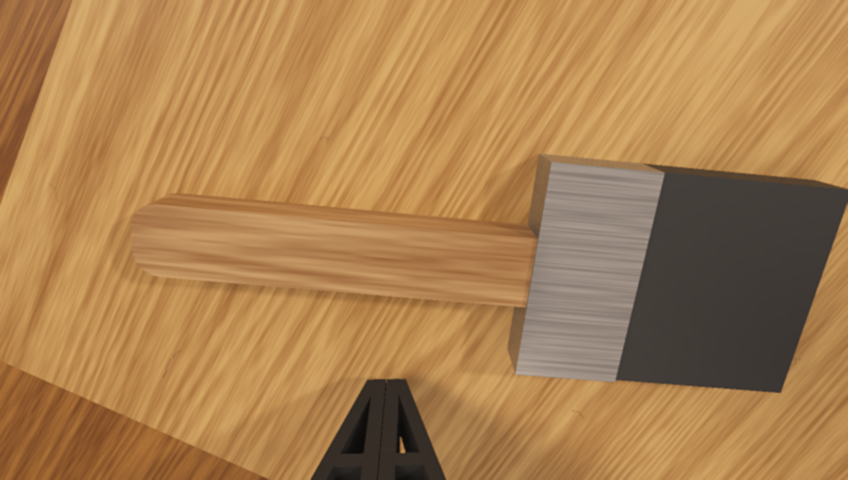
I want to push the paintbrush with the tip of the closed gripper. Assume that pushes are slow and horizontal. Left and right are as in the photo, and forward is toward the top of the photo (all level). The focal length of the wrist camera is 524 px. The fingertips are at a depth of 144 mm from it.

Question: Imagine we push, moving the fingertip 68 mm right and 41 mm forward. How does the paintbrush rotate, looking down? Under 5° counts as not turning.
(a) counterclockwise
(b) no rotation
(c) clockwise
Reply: a
